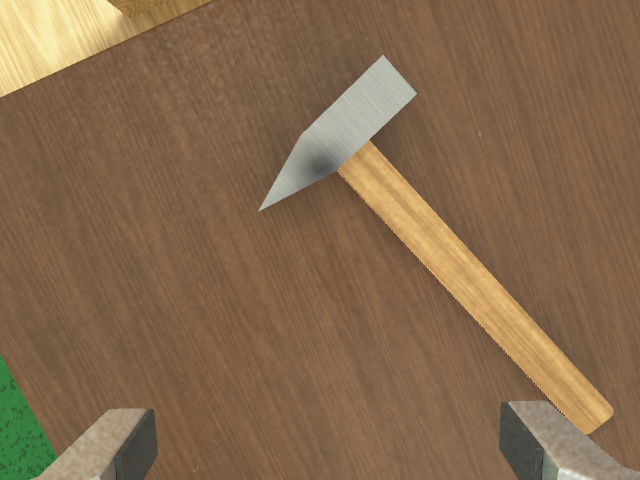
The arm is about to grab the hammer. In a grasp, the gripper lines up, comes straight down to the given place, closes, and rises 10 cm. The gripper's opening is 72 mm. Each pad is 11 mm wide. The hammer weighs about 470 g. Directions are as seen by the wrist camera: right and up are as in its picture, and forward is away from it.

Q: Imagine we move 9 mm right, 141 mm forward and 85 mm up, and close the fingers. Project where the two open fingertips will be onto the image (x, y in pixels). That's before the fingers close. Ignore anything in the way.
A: (272, 155) and (408, 151)

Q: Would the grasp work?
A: Yes

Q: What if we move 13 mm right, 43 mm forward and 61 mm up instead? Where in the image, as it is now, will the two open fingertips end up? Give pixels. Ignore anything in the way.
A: (250, 173) and (485, 168)

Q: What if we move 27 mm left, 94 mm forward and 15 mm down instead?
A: (173, 371) and (344, 368)

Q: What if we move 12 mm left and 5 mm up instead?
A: (100, 408) and (442, 402)

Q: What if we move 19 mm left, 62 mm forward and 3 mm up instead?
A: (168, 345) and (373, 341)
